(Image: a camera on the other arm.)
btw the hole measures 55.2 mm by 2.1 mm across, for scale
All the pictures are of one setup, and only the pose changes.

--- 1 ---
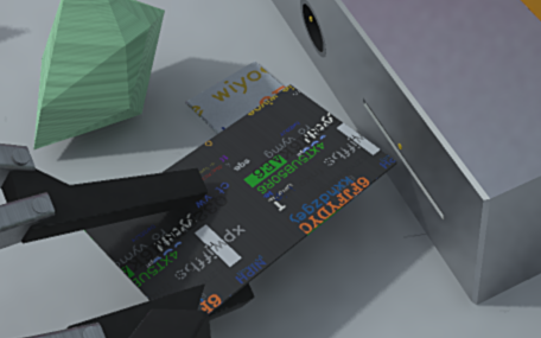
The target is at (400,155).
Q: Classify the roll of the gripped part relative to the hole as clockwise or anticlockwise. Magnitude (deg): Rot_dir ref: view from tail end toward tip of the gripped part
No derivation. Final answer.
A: Anticlockwise, 2 degrees
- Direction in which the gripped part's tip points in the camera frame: [0.70, -0.58, 0.42]

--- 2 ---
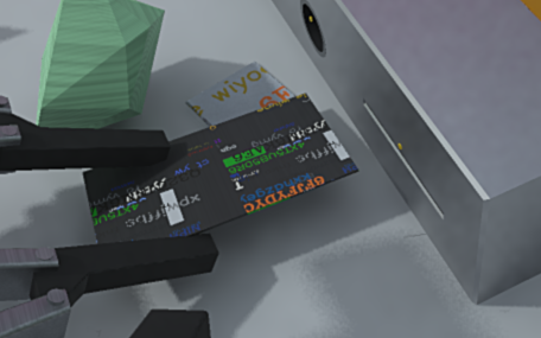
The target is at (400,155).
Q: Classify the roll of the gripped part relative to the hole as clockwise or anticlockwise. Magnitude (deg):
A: Anticlockwise, 13 degrees
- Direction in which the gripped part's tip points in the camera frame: [0.90, -0.36, 0.24]

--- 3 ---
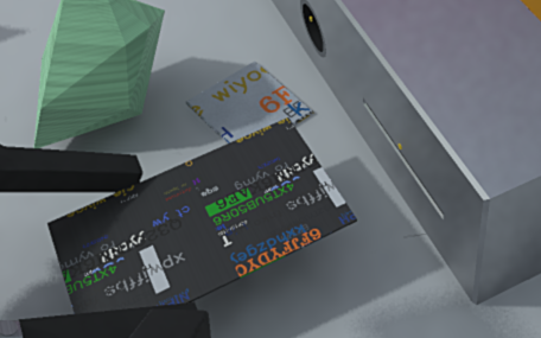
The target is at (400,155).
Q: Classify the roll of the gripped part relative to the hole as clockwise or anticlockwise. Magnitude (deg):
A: Anticlockwise, 5 degrees
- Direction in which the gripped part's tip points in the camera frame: [0.87, -0.42, 0.25]

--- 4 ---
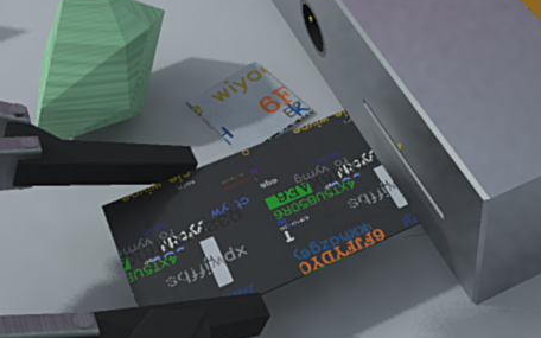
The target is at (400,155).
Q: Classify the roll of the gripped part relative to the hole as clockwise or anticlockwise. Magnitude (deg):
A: 0 degrees
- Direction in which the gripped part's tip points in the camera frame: [0.88, -0.38, 0.27]

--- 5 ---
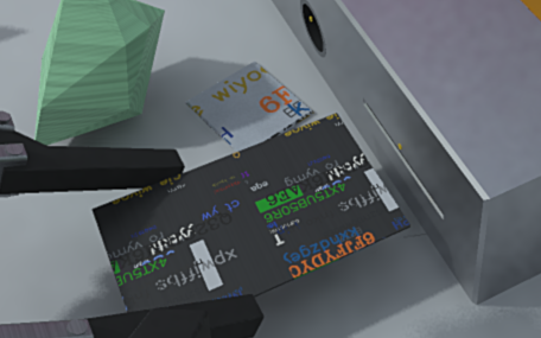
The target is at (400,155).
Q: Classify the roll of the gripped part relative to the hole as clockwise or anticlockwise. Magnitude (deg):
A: 0 degrees
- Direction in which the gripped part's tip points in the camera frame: [0.88, -0.38, 0.27]

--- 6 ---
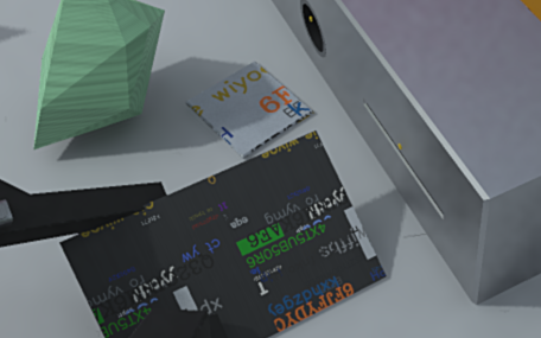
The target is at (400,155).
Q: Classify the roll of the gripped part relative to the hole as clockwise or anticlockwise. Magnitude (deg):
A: Clockwise, 33 degrees
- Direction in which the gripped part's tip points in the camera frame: [0.86, -0.41, 0.29]
